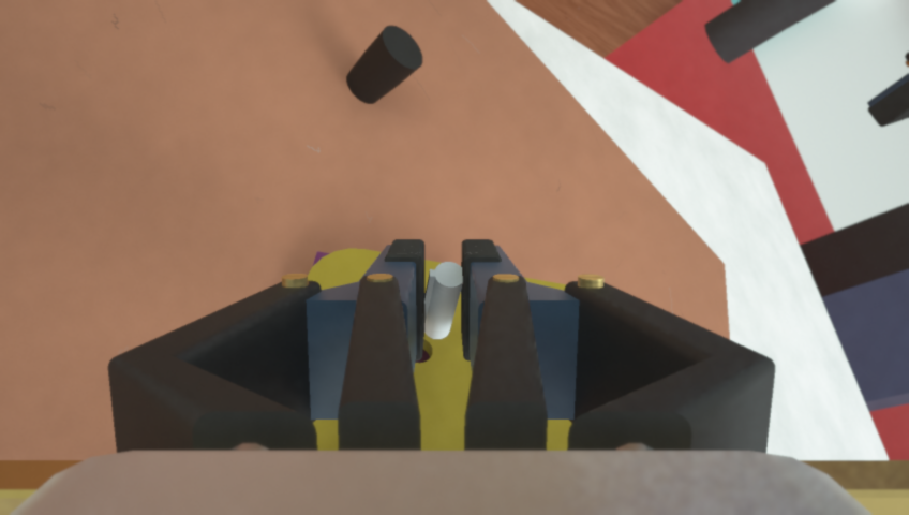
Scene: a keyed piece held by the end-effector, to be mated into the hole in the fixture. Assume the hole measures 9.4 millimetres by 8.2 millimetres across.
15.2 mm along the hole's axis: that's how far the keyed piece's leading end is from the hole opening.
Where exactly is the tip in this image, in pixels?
(436, 327)
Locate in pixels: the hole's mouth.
(419, 350)
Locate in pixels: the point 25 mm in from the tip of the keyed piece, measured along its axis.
(448, 277)
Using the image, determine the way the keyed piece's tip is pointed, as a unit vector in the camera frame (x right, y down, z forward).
[-0.13, 0.59, 0.80]
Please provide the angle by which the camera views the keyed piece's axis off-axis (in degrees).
30 degrees
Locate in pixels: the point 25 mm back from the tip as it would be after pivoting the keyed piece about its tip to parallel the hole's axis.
(448, 277)
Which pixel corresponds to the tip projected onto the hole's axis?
(424, 325)
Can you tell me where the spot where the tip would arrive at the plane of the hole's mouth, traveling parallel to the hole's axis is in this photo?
(430, 352)
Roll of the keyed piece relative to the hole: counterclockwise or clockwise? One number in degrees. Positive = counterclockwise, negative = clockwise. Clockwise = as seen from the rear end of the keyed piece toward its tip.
+7
